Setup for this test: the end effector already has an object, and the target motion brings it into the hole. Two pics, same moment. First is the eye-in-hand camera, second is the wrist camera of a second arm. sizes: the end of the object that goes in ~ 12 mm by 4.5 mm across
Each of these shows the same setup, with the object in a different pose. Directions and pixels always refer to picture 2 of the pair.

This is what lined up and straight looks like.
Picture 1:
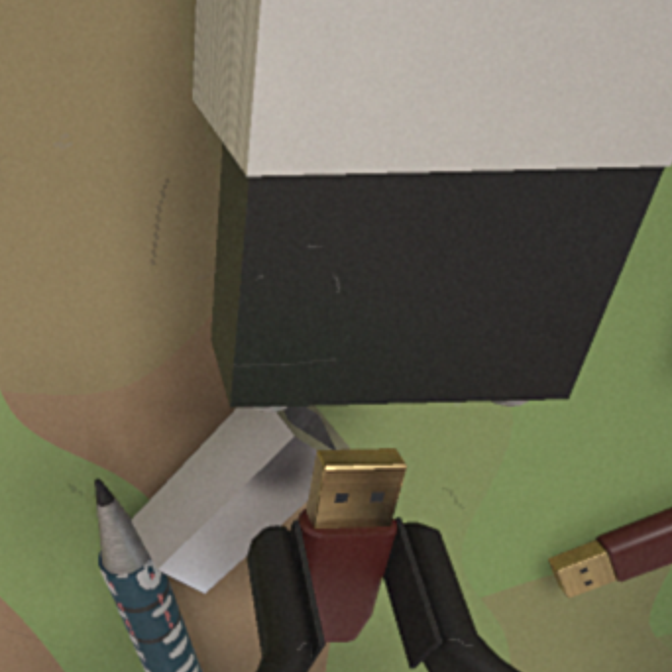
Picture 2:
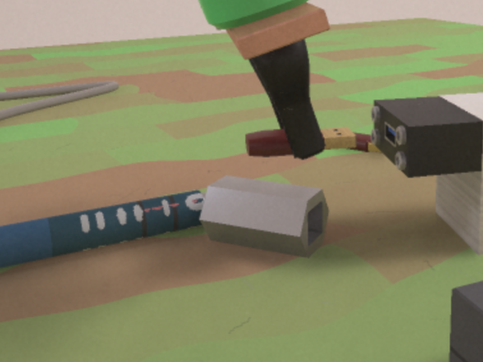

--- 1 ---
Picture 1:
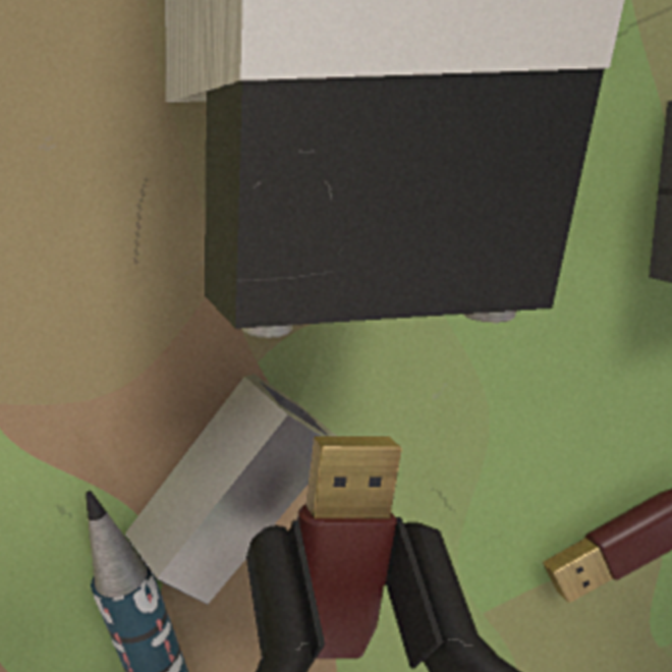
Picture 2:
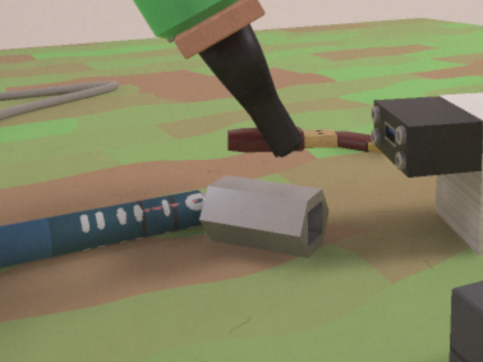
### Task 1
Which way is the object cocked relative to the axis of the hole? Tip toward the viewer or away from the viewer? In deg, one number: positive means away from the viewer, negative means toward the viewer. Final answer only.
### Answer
-2.3

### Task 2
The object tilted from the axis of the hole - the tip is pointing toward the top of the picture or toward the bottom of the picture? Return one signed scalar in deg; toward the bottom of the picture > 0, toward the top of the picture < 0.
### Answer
+3.0

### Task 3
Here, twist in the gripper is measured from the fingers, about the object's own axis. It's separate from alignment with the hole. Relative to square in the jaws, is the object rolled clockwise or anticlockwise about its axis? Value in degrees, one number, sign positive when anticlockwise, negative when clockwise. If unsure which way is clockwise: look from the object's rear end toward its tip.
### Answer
+0.1

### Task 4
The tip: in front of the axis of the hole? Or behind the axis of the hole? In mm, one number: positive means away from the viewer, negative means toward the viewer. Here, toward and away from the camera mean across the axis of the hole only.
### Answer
-0.1

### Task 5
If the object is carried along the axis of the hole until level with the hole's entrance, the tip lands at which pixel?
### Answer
[390, 134]

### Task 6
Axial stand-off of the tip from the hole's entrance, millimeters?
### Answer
21.2 mm

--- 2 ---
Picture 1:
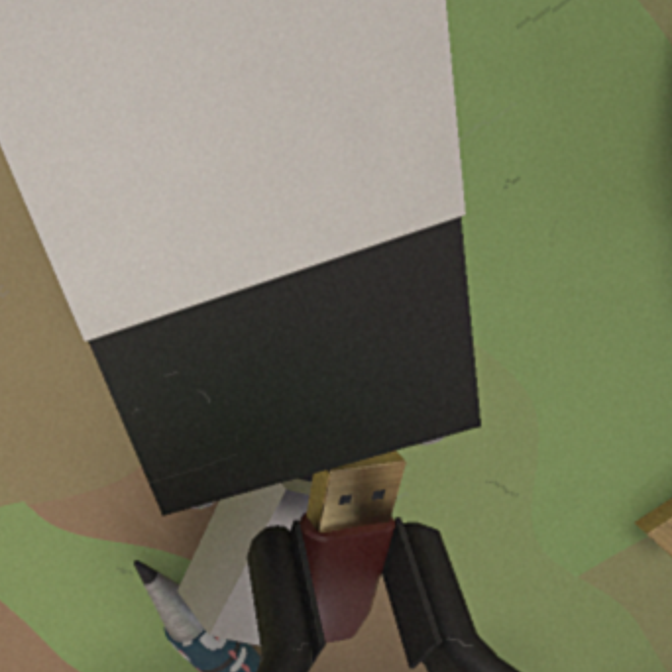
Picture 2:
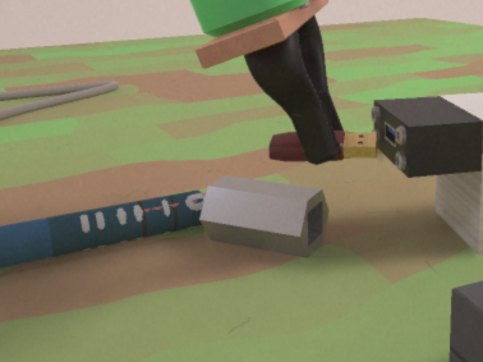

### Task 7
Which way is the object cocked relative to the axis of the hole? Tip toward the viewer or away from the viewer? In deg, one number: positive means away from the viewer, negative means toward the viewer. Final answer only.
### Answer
-18.6

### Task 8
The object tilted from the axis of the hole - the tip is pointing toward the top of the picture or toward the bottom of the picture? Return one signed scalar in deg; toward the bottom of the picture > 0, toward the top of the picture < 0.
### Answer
+3.1

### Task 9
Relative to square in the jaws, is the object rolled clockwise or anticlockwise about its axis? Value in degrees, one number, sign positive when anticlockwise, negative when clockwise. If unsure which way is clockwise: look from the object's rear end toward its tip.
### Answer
-9.8

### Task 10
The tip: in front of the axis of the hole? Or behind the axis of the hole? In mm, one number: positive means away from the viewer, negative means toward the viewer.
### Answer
-6.5

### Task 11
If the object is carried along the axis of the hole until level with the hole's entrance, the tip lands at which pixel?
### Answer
[396, 143]

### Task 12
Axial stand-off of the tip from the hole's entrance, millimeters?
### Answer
7.3 mm

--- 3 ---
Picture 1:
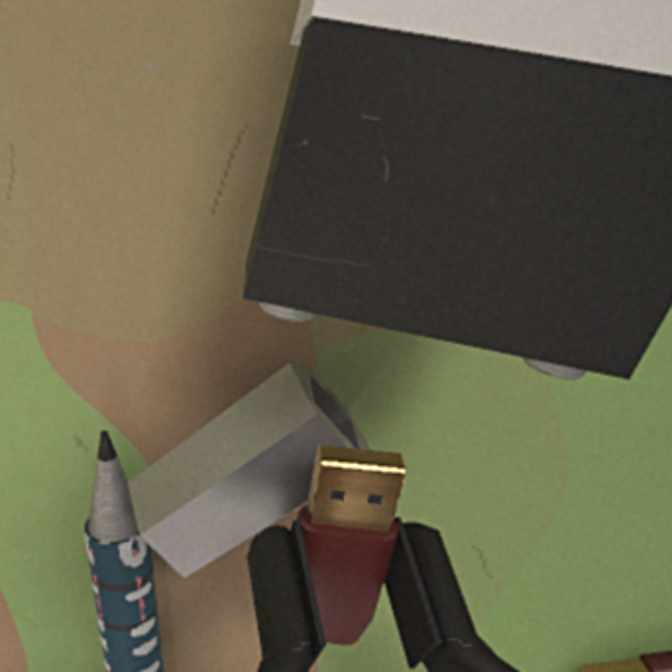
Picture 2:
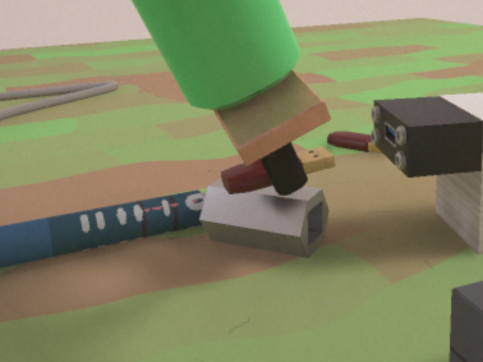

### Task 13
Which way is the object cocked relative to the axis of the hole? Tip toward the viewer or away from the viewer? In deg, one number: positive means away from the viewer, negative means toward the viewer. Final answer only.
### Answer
+6.5

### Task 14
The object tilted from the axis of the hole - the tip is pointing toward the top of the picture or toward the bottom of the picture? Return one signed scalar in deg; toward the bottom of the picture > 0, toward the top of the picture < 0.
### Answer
-9.1

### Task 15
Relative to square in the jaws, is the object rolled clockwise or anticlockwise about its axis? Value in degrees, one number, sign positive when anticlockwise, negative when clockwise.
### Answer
+11.9

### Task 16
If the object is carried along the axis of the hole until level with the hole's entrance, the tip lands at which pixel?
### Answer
[391, 151]

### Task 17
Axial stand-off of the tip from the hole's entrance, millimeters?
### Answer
23.8 mm

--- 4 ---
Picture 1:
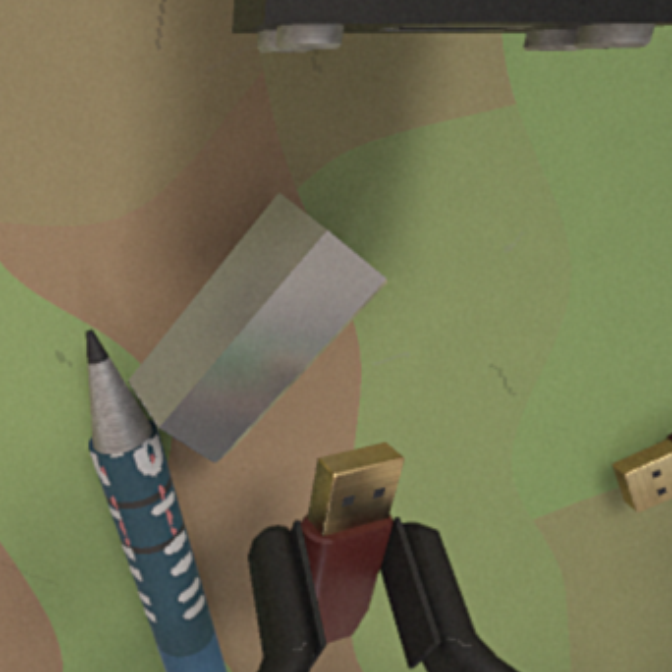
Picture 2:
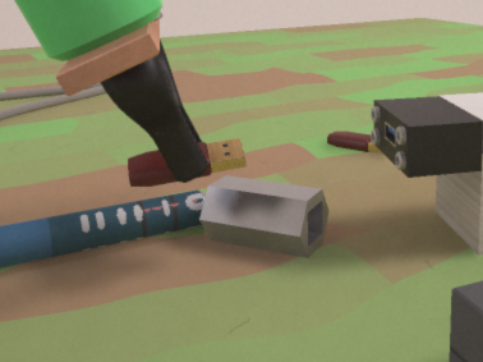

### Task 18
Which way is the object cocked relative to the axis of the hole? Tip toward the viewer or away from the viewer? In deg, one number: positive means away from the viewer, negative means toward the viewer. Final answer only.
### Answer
-0.8

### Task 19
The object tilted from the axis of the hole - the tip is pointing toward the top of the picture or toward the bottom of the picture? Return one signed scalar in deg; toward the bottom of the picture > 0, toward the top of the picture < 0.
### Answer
-5.8

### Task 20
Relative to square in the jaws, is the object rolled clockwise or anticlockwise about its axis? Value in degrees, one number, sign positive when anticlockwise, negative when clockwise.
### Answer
-17.4

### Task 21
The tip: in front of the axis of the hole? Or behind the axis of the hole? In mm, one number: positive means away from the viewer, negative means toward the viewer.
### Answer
+0.6

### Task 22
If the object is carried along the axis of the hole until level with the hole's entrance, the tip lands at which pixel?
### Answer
[390, 140]

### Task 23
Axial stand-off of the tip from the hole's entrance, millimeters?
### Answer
54.2 mm

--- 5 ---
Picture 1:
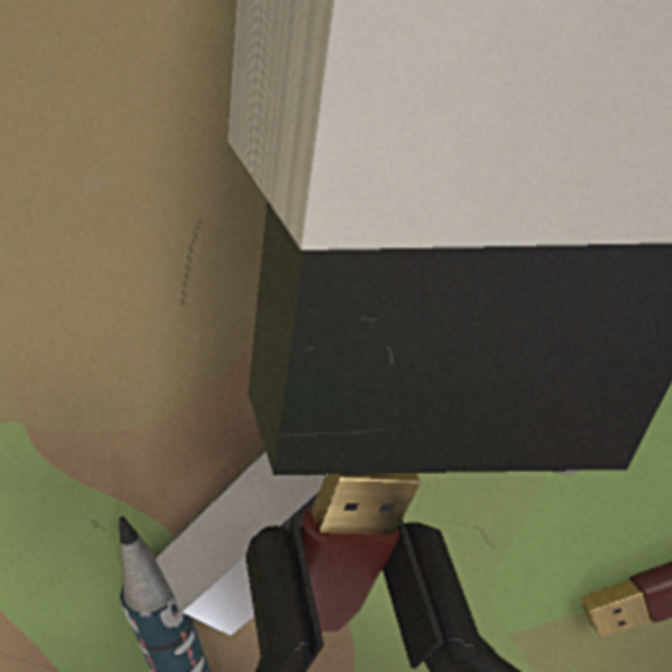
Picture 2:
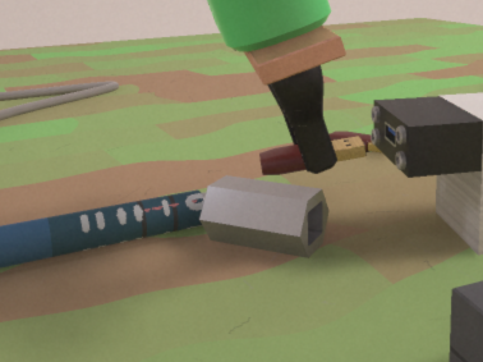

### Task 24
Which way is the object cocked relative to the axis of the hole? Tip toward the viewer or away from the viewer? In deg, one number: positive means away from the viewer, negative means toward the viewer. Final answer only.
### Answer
-6.7

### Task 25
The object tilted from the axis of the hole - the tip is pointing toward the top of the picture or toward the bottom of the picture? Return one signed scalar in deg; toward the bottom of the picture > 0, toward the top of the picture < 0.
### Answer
-5.5

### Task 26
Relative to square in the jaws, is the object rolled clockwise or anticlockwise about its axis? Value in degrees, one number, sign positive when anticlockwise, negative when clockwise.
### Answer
+0.3

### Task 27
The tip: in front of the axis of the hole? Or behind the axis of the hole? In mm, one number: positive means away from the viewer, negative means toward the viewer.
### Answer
+4.4

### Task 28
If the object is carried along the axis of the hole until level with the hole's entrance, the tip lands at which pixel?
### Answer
[387, 144]

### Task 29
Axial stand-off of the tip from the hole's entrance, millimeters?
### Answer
9.7 mm
